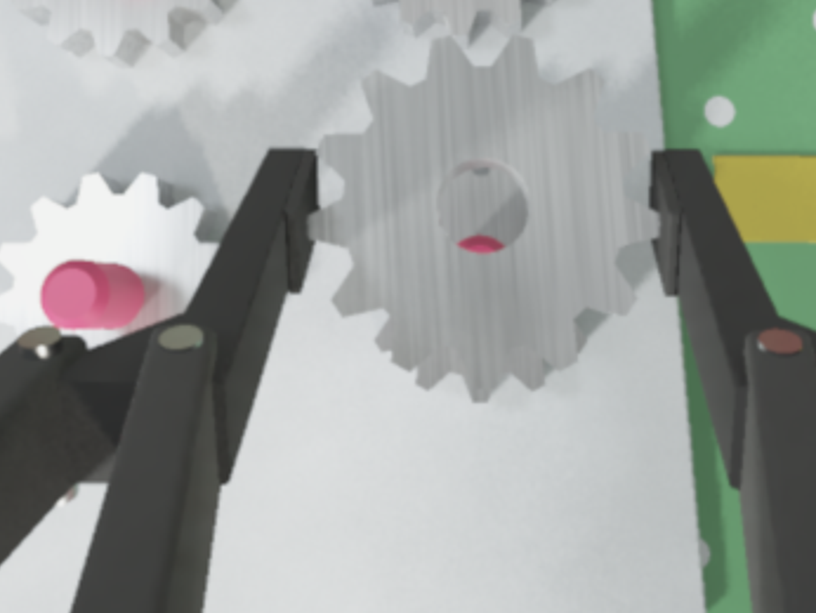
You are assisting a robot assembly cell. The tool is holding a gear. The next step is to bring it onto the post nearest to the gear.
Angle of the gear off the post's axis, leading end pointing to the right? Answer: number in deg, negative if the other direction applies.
-0.1
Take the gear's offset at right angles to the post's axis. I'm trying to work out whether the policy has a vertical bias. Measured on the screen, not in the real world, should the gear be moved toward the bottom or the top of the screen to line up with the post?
Bottom
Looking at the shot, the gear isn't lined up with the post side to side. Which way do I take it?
Left
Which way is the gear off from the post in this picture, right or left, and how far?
Right, 1.1 mm
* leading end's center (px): (483, 211)
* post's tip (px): (479, 270)
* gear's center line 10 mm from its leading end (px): (483, 207)
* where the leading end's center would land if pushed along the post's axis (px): (485, 228)
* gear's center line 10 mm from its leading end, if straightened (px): (483, 206)
